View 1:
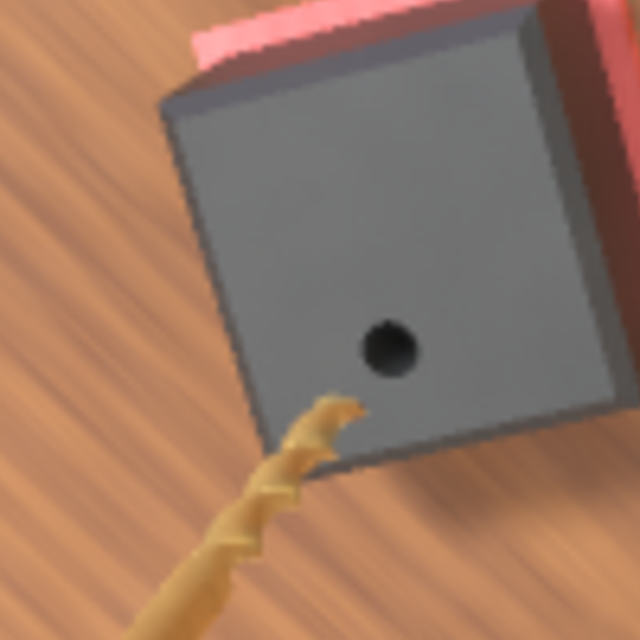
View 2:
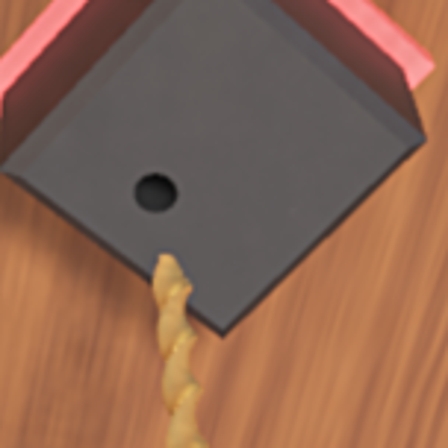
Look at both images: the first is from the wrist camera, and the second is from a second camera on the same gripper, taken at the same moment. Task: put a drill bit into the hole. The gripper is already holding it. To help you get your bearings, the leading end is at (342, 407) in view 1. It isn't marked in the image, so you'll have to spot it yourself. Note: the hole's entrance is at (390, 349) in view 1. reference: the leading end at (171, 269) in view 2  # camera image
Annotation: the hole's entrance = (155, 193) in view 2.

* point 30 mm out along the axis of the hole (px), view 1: (269, 502)
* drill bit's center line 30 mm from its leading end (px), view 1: (202, 585)
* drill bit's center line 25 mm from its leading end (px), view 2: (186, 429)
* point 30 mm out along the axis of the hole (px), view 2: (171, 365)
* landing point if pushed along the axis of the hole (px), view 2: (164, 192)
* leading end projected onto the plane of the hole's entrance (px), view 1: (395, 340)
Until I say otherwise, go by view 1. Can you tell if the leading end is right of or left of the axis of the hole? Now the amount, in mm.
right, 0.4 mm
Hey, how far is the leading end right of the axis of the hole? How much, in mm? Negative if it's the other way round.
0.4
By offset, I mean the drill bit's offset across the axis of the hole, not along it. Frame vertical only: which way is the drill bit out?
Toward the top
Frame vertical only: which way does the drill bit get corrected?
Toward the bottom
